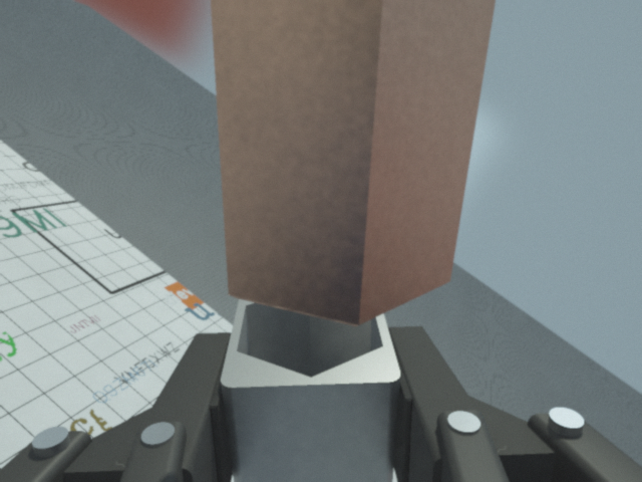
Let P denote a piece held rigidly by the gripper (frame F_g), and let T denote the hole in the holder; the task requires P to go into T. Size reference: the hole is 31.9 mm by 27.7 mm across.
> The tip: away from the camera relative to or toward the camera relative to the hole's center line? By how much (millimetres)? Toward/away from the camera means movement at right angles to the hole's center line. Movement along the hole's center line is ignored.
Toward, 27.3 mm

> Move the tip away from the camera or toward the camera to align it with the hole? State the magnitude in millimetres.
Away, 27.3 mm

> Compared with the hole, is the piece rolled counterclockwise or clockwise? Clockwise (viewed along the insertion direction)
Counterclockwise

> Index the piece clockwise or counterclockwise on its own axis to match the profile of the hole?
Clockwise

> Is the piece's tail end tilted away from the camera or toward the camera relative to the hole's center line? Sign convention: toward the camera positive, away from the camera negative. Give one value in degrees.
0

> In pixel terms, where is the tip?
(331, 264)

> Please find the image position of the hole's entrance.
(309, 324)

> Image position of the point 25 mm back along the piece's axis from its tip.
(340, 52)

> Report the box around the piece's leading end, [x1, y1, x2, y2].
[235, 224, 435, 322]

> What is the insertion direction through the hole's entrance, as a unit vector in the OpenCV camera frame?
[0.01, 0.91, 0.41]

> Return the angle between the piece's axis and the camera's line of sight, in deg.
63°

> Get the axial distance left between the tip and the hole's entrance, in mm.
27.8 mm

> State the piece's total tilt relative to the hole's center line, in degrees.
2°
